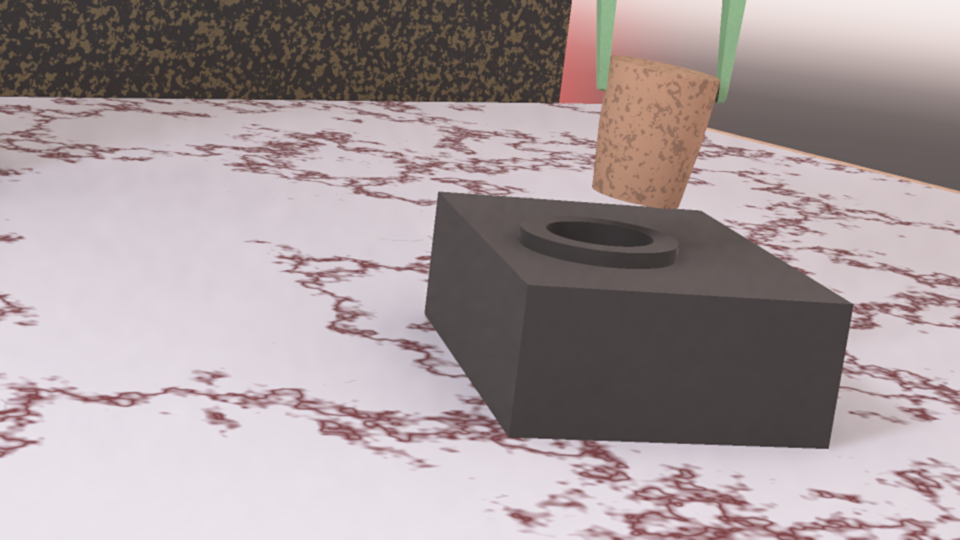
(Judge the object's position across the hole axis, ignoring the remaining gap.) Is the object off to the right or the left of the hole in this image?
The right
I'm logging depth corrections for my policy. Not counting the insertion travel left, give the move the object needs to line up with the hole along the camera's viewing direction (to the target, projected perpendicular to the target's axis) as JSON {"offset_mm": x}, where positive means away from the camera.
{"offset_mm": -12.8}
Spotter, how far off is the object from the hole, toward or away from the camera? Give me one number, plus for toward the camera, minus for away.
-12.8 mm
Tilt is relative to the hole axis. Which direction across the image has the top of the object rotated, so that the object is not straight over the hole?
Right
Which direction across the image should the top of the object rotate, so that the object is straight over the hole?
Left
